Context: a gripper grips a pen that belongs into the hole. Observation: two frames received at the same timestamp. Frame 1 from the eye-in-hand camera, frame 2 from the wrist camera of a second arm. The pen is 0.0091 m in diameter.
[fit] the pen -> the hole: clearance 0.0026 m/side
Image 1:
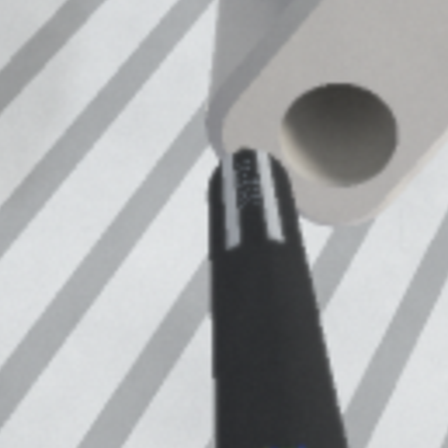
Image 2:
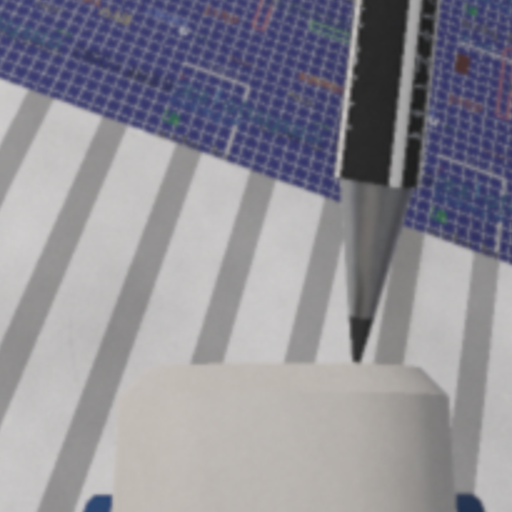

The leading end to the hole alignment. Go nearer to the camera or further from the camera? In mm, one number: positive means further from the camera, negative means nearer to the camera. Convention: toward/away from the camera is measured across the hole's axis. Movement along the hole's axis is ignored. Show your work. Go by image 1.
Image 1: leading end at x=244, y=149, hole at x=338, y=135
Image 2: leading end at x=356, y=361, hole at x=268, y=383
Let g be the gap along the axis, d the offset away from image 1's camera, and s the offset to the right in image 1
s ≈ -11.3 mm
In image 1 it looks 1.1 mm out along the axis: 0.53 g + 0.85 d + 0.05 s = 1.1
In image 2 it looks 2.0 mm out along the axis: 1.0 g - 0.05 d + 0.03 s = 2.0
Solving: g = 2.4 mm, d = 0.5 mm
So: -0.5
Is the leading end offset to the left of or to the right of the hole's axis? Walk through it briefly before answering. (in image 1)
Leading end at x=244, y=149, hole at x=338, y=135
Gap along the axis ≈ 2.4 mm
Pushed straight in, it lands at x=244, y=138
Its miss has a component of 93.8 px to the left
Scale that way ≈ 8.31 px/mm
Offset = 93.8 / 8.31 = 11.3 mm
So: left
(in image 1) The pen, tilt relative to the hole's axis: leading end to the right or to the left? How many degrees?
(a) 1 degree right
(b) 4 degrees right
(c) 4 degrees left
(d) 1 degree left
c
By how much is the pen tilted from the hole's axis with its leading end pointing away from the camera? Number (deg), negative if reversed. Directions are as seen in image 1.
+18
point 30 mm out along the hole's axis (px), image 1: x=345, y=296
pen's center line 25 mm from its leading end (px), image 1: x=252, y=211
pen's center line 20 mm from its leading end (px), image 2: x=379, y=159
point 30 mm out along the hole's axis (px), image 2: x=270, y=75
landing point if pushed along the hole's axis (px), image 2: x=357, y=388
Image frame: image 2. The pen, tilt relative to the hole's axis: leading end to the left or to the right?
left
